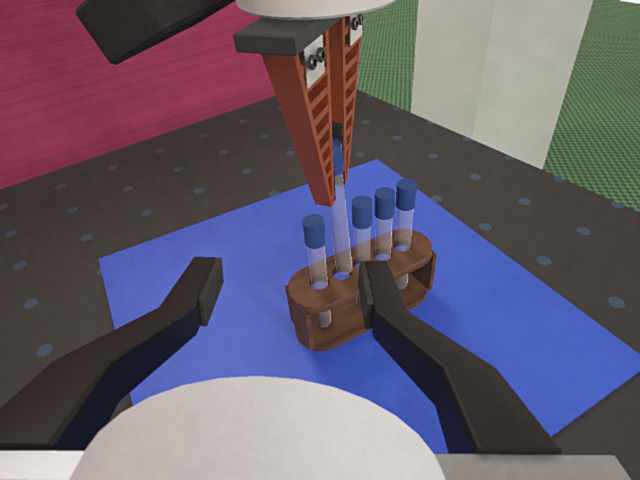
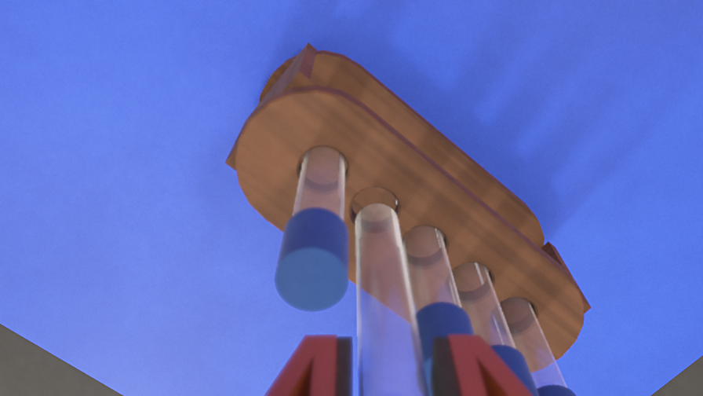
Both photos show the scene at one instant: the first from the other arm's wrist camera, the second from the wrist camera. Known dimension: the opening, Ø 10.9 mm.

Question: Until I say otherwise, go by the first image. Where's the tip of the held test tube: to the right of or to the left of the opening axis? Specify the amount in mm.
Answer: right, 2 mm
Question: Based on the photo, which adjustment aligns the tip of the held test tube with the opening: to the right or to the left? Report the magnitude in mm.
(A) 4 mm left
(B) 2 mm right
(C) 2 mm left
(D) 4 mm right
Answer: C
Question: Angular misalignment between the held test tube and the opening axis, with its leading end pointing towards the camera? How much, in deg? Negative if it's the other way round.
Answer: 1
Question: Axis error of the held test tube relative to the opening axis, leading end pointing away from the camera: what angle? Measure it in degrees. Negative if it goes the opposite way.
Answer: -1
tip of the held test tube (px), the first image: (344, 269)
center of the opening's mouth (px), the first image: (341, 272)
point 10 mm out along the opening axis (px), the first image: (340, 260)
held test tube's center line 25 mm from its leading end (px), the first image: (340, 237)
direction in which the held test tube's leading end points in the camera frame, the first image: [0.11, 0.77, 0.63]
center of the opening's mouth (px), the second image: (374, 210)
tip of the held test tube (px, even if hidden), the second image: (376, 221)
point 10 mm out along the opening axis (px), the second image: (376, 230)
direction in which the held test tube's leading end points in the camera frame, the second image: [0.00, -0.36, 0.93]
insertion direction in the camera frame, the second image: [0.00, -0.41, 0.91]
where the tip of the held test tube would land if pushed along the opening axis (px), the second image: (376, 217)
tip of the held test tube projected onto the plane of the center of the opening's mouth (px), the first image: (344, 272)
